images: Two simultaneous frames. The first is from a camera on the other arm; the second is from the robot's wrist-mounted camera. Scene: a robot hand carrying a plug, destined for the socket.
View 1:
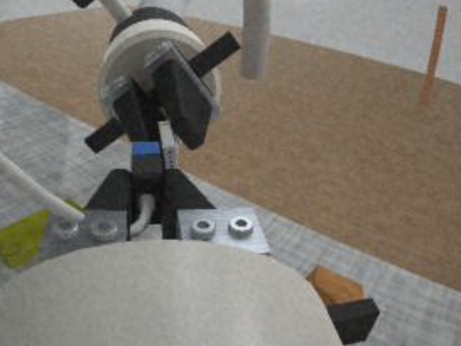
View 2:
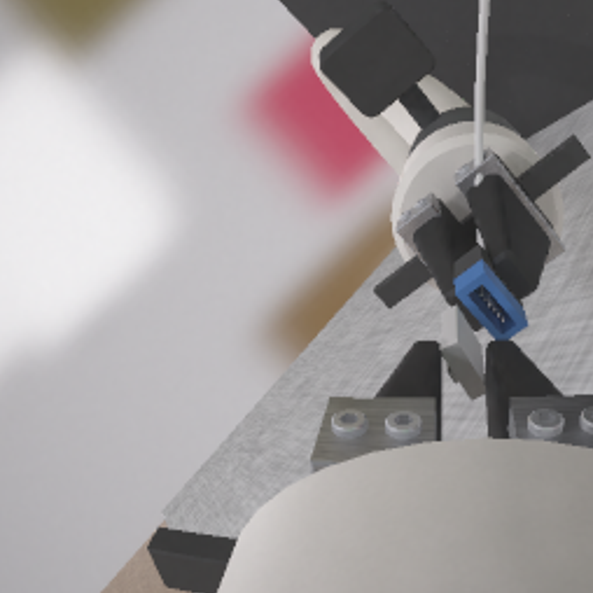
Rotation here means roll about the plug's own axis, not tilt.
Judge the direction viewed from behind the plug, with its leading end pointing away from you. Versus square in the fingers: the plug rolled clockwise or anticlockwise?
anticlockwise

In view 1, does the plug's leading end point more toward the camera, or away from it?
toward

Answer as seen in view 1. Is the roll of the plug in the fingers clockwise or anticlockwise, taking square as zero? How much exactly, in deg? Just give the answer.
28° clockwise
